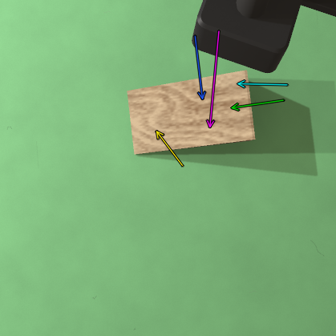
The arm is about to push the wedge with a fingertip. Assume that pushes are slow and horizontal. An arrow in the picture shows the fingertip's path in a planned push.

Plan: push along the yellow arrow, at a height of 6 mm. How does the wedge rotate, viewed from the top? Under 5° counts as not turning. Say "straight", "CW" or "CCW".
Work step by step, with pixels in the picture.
The push goes from (182, 165) to (156, 131).
In the picture, it goes mostly up.
The center of mass is at (205, 112).
The push's line passes left of the center of mass.
Pushing up, left of the center of mass, turns it clockwise.
Answer: CW
